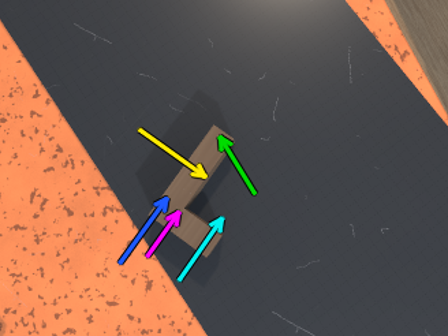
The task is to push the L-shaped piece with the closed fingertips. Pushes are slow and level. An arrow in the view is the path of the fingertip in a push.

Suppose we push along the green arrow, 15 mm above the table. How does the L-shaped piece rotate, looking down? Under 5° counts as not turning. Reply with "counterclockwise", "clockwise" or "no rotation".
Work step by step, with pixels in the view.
The push goes from (254, 193) to (220, 137).
In the view, it goes mostly up.
The center of mass is at (194, 193).
The push's line passes right of the center of mass.
Pushing up, right of the center of mass, turns it counterclockwise.
Answer: counterclockwise
